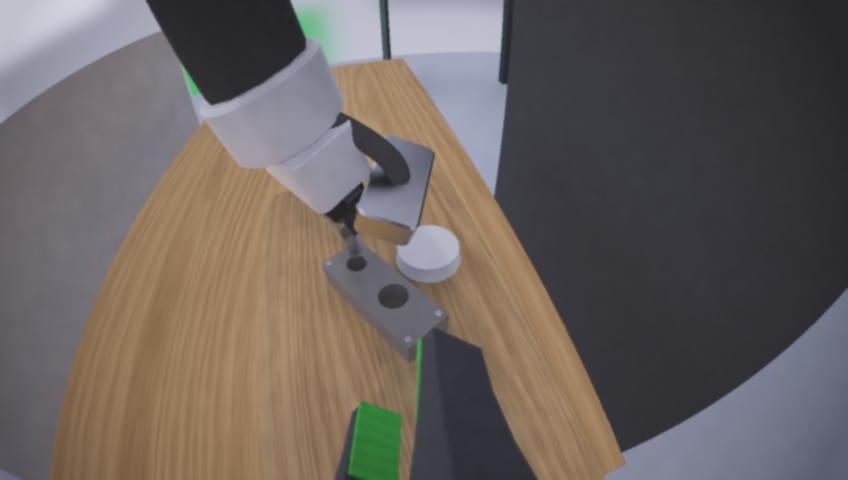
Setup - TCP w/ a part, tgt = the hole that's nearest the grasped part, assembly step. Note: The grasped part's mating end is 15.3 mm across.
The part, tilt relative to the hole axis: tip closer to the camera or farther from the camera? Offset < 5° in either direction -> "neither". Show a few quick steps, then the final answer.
If it were straight, the part would be seen about 46° from end-on
It's seen about 45° from end-on
Its tail end leans 46 - 45 = 1° closer to the camera, so its tip points farther from the camera
Answer: neither

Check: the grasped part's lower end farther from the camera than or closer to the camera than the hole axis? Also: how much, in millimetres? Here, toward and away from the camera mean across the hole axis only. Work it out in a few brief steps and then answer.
Tip at (354, 249), hole at (356, 263)
Gap along the axis ≈ 10.9 mm
Pushed straight in, it lands at (356, 257)
Its miss has a component of 5.0 px farther from the camera
Scale that way ≈ 0.84 px/mm
Offset = 5.0 / 0.84 = 6.0 mm
Answer: farther, 6.0 mm

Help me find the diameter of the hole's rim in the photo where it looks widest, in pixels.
20 px

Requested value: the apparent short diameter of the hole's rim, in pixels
15 px

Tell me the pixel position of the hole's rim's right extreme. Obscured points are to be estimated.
(366, 260)

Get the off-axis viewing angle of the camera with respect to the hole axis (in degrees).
43°

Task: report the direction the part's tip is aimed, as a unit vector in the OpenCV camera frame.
[0.05, 0.69, 0.72]

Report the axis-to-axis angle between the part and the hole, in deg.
2°
